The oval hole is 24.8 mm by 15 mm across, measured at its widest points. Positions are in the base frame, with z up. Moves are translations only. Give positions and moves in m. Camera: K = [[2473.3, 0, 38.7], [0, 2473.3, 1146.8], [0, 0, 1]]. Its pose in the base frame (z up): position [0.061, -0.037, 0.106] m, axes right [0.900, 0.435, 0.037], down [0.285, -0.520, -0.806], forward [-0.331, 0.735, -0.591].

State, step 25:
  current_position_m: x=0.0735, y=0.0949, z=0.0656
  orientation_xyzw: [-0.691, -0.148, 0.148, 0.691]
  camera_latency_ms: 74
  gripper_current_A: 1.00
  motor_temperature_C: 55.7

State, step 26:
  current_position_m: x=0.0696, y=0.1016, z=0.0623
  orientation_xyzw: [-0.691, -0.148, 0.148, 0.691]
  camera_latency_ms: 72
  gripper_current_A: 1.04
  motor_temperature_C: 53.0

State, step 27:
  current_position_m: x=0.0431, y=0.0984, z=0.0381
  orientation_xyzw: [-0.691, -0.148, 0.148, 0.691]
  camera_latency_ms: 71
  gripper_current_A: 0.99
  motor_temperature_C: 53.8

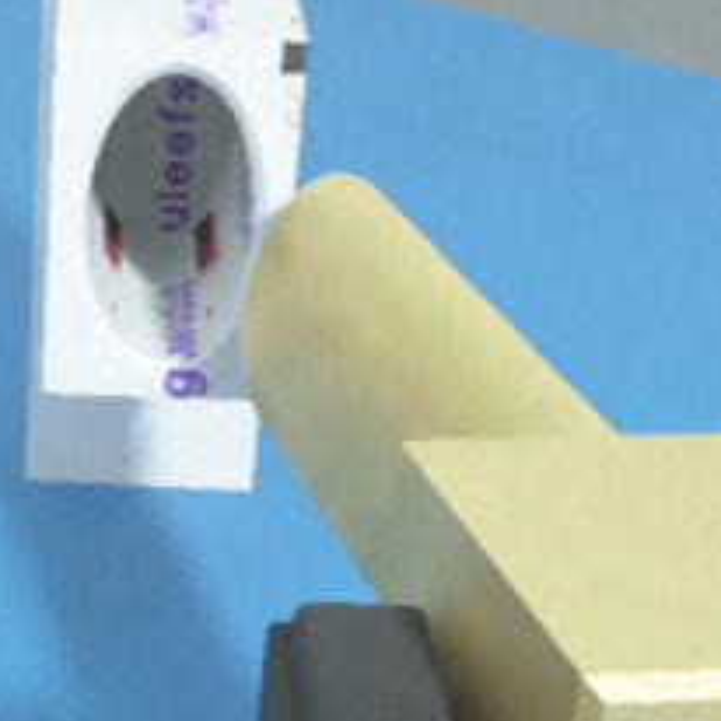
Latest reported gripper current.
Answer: 0.99 A
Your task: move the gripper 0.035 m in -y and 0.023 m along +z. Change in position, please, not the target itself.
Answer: x=0.0000, y=-0.0350, z=0.0230
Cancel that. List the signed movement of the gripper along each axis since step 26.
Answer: x=-0.0265, y=-0.0032, z=-0.0242
